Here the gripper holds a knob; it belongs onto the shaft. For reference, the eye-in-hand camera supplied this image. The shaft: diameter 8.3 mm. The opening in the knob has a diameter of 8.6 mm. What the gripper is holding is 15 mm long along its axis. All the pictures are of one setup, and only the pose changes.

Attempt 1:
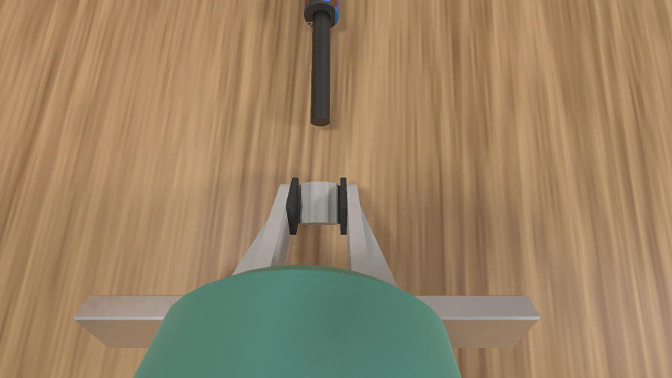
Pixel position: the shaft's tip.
(320, 122)
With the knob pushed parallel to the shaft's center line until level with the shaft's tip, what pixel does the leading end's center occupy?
(320, 122)
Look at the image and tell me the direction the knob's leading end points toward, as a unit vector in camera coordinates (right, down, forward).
[0.00, -0.98, 0.19]

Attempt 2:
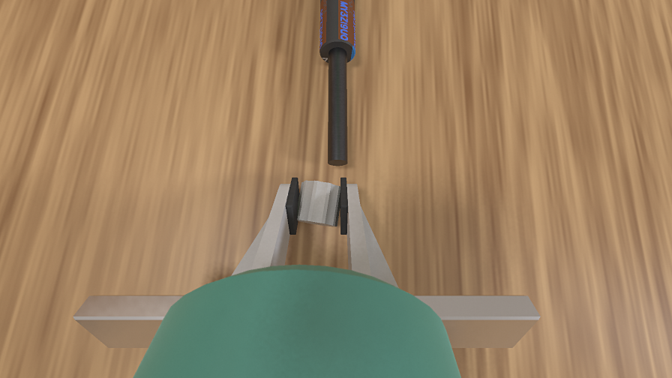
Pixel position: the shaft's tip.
(337, 162)
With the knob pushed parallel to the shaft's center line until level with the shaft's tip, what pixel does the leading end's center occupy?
(322, 162)
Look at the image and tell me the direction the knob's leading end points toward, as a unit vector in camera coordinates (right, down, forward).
[0.15, -0.97, 0.19]

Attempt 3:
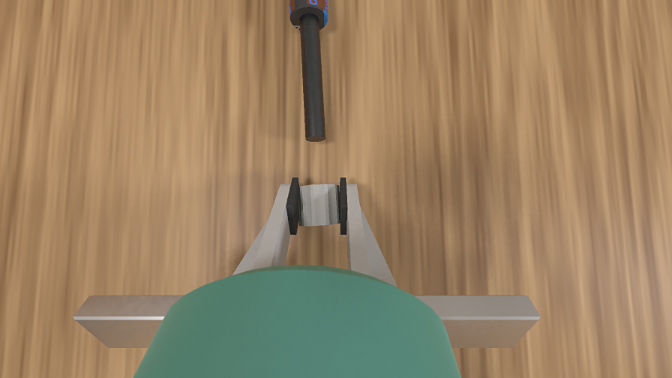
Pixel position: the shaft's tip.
(315, 139)
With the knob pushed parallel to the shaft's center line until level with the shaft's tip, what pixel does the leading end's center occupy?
(315, 139)
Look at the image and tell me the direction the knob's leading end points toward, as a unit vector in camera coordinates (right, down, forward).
[-0.06, -0.99, 0.09]
